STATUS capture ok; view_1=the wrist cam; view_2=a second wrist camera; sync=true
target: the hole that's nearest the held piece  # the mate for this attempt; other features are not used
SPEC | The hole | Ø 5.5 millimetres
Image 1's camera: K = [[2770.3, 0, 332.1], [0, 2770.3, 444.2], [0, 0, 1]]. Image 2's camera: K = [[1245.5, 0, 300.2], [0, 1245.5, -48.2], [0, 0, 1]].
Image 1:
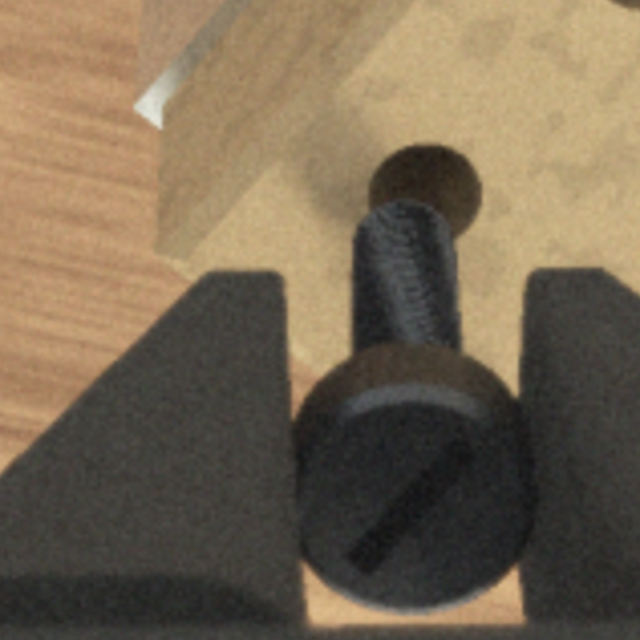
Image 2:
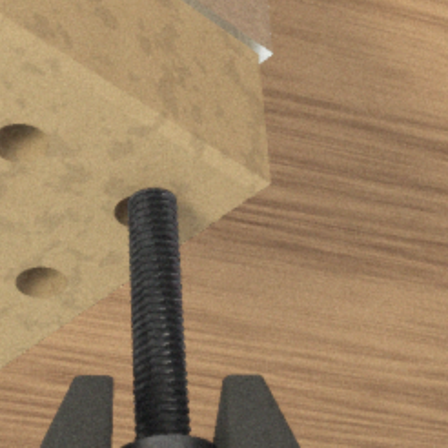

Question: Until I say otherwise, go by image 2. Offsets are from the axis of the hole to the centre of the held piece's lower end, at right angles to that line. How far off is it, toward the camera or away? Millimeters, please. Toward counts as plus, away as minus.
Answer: +2 mm
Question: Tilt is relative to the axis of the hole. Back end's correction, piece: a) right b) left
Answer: b
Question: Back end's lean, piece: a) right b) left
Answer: a
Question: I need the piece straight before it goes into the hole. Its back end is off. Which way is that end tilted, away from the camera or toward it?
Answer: Away from the camera.
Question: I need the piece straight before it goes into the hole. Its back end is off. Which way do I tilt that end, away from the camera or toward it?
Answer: Toward the camera.
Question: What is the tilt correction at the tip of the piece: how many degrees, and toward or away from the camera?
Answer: 6.9° away from the camera
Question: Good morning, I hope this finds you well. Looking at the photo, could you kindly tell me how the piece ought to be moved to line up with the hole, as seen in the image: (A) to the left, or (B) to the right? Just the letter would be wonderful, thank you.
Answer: A
